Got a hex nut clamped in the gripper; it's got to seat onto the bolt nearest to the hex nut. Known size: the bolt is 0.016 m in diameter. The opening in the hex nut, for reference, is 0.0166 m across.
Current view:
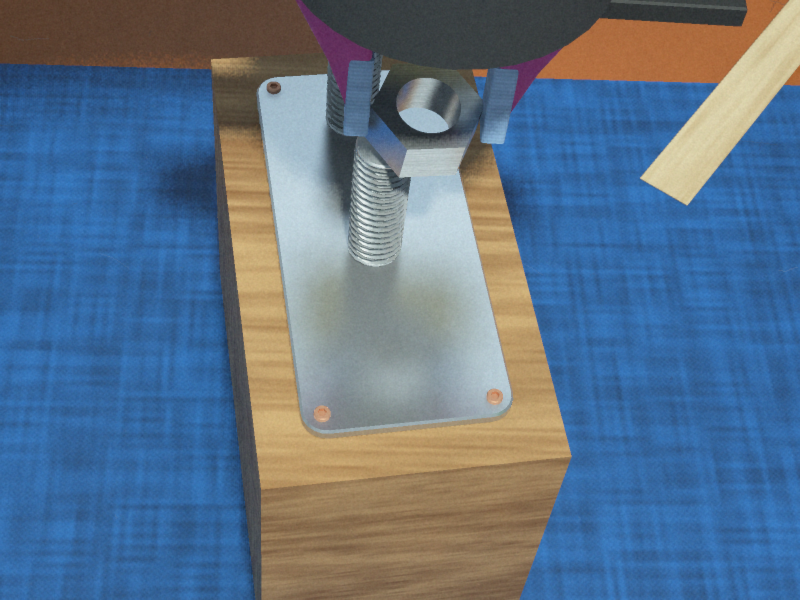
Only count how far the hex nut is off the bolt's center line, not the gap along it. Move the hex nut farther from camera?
No
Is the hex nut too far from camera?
Yes
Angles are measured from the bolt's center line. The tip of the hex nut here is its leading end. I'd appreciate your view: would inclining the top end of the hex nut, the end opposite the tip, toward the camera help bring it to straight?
No
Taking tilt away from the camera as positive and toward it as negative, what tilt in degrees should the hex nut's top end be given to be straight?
+8°
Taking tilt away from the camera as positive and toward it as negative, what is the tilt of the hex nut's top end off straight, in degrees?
-8°
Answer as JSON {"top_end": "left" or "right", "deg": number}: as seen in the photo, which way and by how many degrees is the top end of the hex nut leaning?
{"top_end": "right", "deg": 5}
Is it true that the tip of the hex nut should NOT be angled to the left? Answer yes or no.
yes
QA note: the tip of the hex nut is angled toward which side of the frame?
Left
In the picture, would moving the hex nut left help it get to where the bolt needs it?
Yes
